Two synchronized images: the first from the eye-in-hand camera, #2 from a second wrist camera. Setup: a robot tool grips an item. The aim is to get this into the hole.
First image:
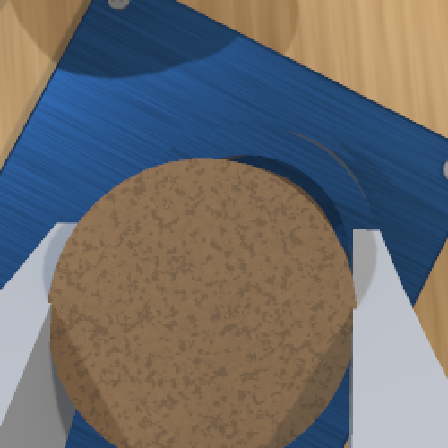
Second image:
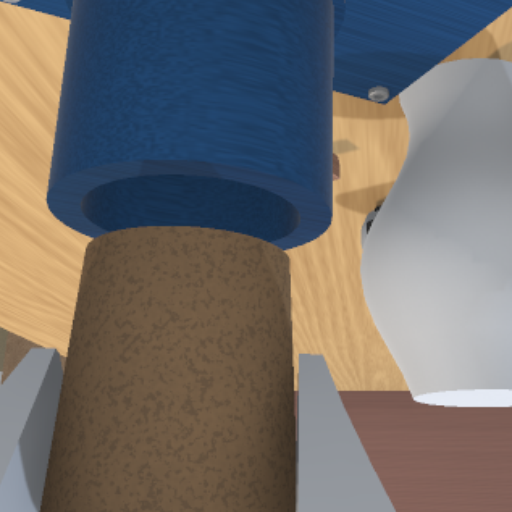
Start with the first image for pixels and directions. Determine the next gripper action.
It's lined up and straight, so guide it straight in.
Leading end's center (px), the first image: [240, 266]
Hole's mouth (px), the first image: [245, 259]
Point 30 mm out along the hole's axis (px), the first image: [218, 291]
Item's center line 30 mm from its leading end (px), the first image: [210, 304]
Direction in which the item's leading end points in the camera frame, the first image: [-0.01, 0.07, 1.00]
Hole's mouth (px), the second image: [192, 216]
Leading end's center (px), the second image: [189, 258]
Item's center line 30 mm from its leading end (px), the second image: [174, 473]
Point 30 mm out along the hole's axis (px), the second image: [178, 422]
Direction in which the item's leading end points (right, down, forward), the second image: [0.02, -0.94, 0.33]
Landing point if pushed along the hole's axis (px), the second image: [192, 216]
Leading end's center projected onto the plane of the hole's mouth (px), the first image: [245, 260]
